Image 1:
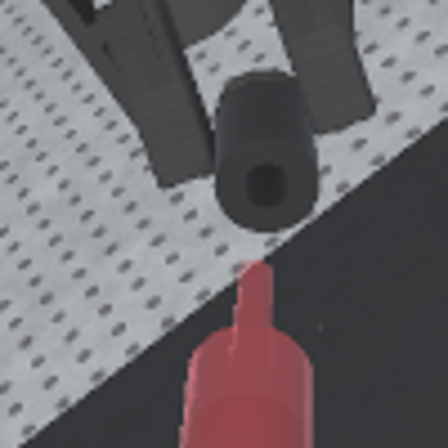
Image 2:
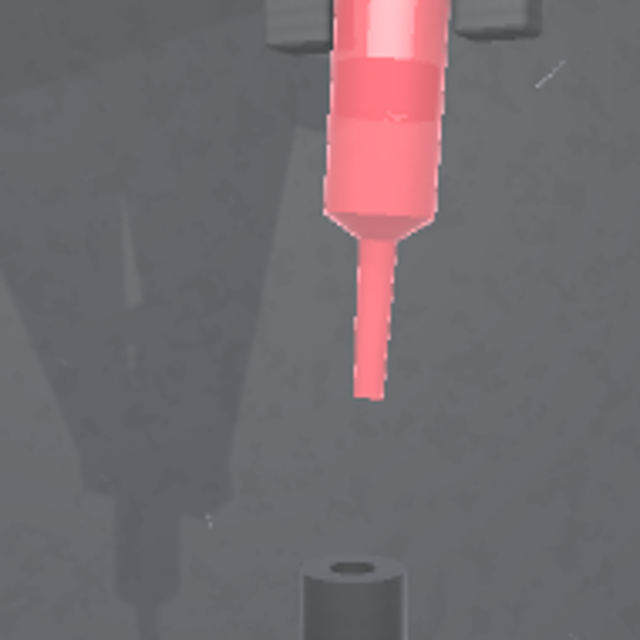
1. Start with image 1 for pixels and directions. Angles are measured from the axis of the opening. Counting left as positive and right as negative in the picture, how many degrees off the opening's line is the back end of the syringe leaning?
2°

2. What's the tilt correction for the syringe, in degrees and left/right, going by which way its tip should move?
2° left

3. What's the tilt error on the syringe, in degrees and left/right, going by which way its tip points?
2° right

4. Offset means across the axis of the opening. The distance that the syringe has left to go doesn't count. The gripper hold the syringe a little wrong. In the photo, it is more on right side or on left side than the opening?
Left side

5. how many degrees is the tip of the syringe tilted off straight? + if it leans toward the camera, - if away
+3°
